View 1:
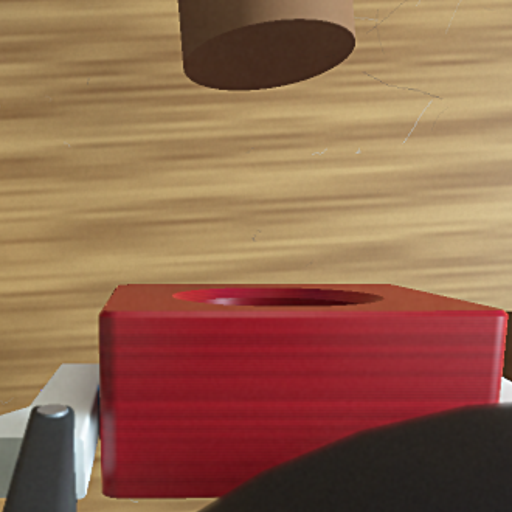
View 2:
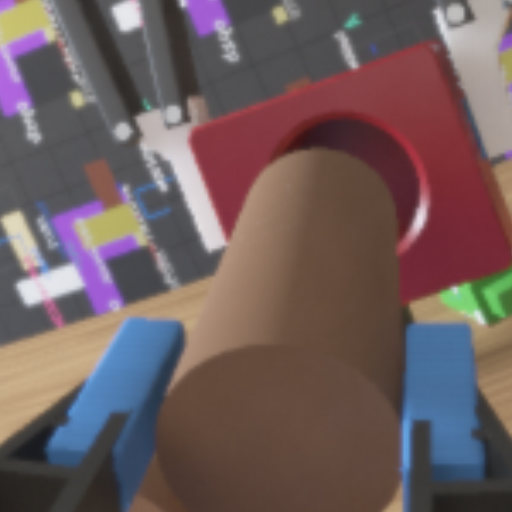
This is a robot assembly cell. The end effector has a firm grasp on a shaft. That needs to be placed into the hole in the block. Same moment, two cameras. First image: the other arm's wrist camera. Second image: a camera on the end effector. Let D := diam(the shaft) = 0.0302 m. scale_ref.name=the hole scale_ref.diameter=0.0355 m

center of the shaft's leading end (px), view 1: (267, 59)
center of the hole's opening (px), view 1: (275, 295)
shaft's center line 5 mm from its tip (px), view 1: (265, 30)
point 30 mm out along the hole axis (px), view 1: (280, 130)
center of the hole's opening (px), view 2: (344, 193)
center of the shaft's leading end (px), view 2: (320, 221)
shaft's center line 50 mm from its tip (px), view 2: (301, 325)
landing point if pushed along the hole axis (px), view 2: (354, 185)
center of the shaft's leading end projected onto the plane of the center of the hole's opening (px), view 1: (261, 296)
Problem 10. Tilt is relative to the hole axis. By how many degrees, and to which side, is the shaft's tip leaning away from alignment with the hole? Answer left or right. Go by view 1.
6 degrees, right
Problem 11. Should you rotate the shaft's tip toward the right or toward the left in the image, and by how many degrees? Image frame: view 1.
Toward the left, 6°
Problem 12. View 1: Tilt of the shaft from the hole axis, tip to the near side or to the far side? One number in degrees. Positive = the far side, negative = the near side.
-8
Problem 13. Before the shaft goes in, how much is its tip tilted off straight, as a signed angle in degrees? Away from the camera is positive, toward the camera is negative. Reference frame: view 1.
-8°
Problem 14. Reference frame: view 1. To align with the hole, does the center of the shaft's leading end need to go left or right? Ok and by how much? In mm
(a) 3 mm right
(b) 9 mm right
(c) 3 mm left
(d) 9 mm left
a
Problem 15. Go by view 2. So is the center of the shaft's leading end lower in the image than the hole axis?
no
